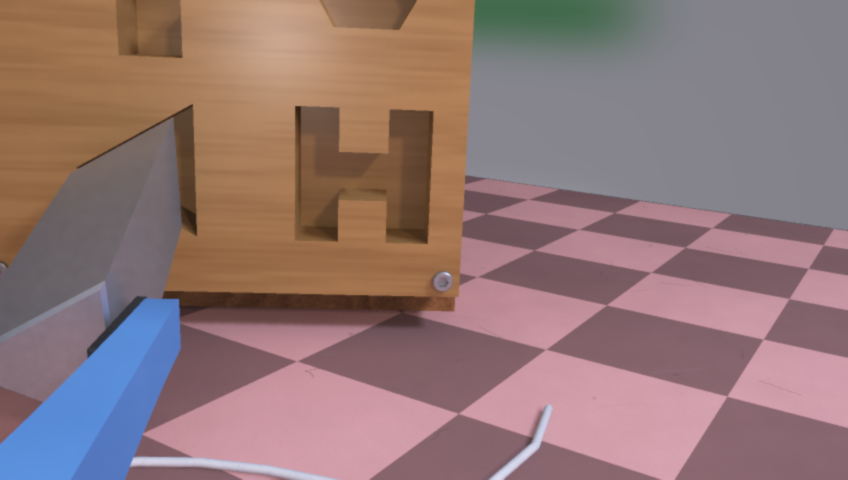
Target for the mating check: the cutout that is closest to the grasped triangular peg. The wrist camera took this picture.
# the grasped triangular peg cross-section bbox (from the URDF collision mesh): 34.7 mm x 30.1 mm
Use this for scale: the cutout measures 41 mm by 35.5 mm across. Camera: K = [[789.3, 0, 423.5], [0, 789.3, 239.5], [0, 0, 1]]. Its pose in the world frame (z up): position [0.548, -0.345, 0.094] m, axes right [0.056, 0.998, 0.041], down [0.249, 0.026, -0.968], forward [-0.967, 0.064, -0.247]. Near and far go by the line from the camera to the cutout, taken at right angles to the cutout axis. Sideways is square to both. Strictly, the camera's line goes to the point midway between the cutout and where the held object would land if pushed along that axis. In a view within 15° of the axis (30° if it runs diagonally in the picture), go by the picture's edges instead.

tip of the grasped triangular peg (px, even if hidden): [142, 172]
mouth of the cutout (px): [155, 170]
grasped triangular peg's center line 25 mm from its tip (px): [127, 206]
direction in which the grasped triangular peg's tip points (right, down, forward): [-0.15, -0.45, 0.88]
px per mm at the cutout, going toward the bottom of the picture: 3.4
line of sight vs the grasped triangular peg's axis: 24 deg
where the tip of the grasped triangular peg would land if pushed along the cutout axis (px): [149, 168]
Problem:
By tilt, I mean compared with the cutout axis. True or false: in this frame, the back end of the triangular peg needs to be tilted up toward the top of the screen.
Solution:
True
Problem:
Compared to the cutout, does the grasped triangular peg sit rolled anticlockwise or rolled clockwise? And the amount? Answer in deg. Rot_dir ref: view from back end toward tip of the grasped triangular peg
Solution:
0 deg
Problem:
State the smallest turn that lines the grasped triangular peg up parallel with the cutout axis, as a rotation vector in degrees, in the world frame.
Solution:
[0, -12, -6]
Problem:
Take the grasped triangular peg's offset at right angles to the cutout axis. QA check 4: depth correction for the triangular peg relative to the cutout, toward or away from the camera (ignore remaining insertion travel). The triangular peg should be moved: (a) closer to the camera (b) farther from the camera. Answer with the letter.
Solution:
a
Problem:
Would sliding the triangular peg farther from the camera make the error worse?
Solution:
Yes
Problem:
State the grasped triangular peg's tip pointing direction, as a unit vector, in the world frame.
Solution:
[-0.97, -0.11, 0.21]
